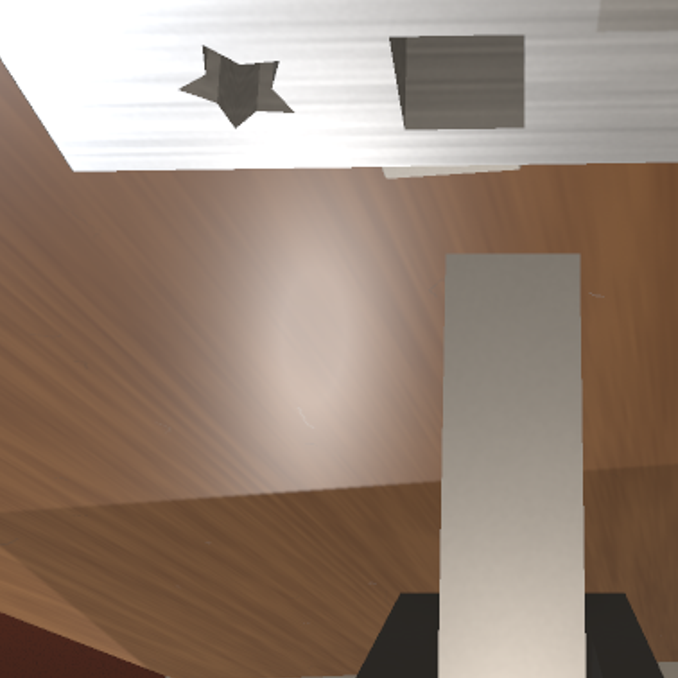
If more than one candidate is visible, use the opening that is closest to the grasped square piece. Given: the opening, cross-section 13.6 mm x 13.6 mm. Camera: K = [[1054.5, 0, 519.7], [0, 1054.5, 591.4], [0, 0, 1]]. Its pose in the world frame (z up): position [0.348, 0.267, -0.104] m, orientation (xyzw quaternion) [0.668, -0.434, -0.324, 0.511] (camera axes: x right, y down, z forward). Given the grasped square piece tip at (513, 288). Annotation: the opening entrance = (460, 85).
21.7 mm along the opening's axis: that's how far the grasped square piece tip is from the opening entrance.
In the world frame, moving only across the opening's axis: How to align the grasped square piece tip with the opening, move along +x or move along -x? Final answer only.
+x

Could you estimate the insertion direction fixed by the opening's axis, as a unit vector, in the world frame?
[0.00, 0.00, -1.00]

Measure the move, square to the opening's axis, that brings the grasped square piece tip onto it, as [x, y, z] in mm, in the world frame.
[1.9, 6.7, 0.0]

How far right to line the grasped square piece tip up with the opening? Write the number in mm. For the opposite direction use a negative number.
-5

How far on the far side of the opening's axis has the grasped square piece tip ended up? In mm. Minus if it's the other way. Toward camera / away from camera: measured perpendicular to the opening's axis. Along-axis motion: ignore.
4

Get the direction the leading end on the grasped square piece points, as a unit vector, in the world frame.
[0.04, 0.01, -1.00]

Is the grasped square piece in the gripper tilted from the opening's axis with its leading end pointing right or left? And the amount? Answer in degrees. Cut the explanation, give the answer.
0 degrees

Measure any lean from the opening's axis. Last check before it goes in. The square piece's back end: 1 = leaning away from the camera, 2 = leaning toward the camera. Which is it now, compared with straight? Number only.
1

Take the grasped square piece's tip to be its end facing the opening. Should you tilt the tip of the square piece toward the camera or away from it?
away
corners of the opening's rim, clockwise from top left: (388, 36), (524, 34), (525, 128), (404, 130)
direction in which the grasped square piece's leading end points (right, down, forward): [0.00, -0.97, 0.23]
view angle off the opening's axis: 49 degrees
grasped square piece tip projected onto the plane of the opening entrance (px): (511, 114)
